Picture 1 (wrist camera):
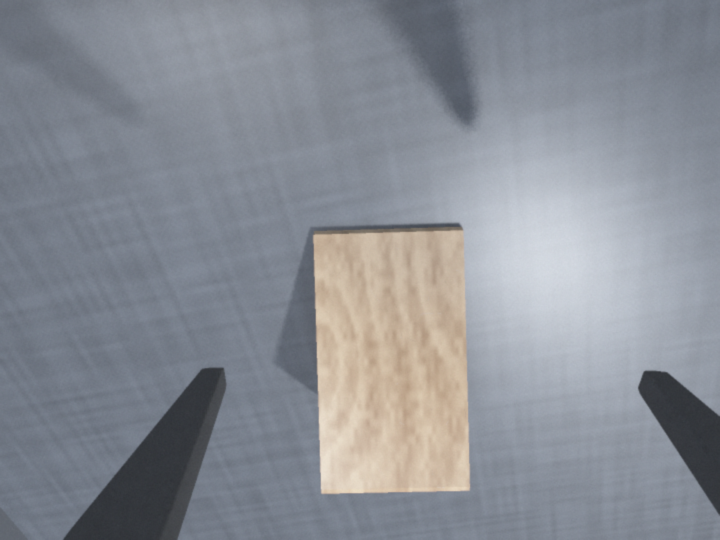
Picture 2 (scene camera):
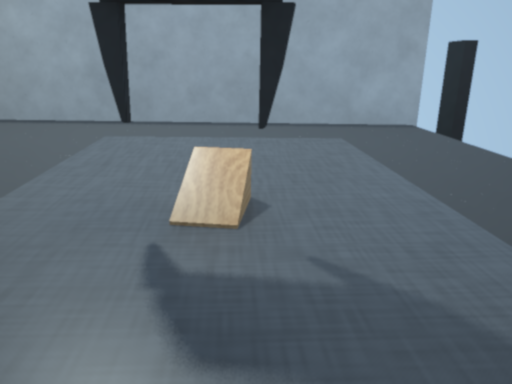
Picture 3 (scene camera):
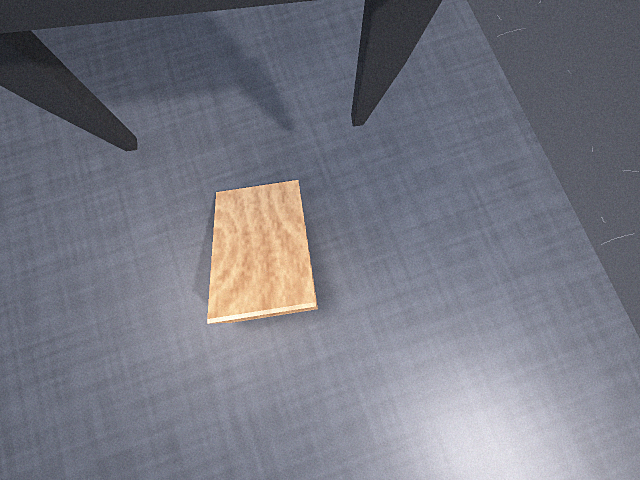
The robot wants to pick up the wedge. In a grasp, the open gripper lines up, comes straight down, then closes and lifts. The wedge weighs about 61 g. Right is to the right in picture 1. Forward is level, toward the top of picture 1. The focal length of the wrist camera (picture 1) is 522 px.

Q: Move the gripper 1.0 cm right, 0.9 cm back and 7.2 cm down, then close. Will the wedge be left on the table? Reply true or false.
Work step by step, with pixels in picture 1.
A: Open fingertips: (301, 260) and (567, 262)
Their height above the table: 0.3 cm
Way in: clear.
The fingers overlap it by 0.8 cm from their tips.
Width at the pads: 5.2 cm
Once gripped, the pads press on it about 10° from head-on.
Weight: about 61 g
Center of mass: (390, 373), 4.1 cm horizontally from the middle of where it's gripped
The pads can hold that.
Answer: false

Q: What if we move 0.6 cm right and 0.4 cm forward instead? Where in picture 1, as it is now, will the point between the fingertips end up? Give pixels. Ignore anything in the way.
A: (460, 363)

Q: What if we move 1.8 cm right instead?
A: (513, 378)

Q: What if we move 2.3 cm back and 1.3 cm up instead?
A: (433, 496)

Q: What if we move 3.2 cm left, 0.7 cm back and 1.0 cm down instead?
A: (298, 374)
